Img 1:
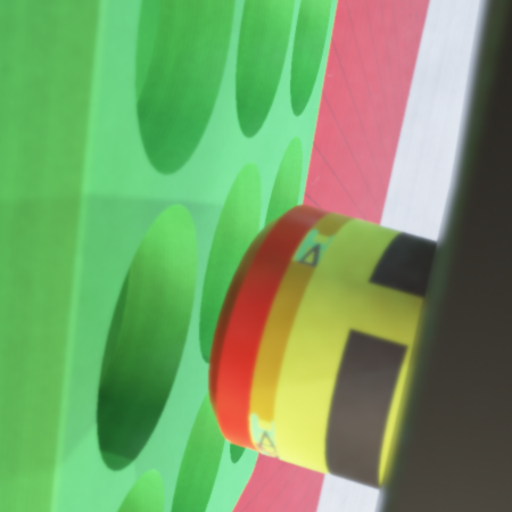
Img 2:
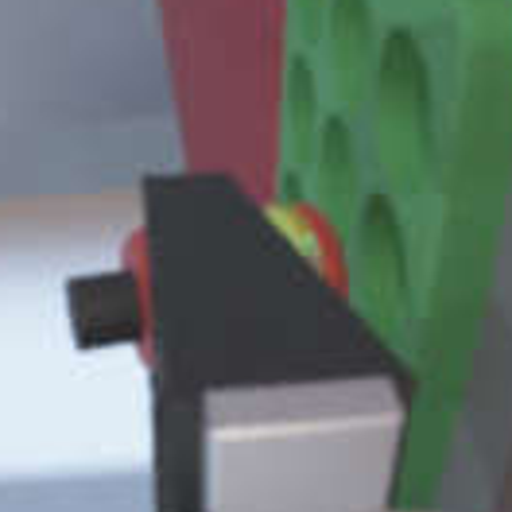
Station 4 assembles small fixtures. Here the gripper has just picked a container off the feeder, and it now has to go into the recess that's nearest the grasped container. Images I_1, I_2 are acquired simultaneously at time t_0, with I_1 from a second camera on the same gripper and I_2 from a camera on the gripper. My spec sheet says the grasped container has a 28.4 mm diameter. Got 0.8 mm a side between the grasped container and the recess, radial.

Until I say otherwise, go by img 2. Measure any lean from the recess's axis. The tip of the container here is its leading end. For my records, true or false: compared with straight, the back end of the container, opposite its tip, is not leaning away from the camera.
True
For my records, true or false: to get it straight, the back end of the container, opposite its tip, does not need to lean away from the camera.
False
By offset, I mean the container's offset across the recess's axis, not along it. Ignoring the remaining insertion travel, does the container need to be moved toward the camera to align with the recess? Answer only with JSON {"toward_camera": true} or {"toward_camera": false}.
{"toward_camera": true}
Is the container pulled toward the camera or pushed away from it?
pushed
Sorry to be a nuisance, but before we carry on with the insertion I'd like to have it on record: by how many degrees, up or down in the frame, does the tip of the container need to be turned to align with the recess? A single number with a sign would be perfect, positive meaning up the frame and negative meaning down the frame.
-5°
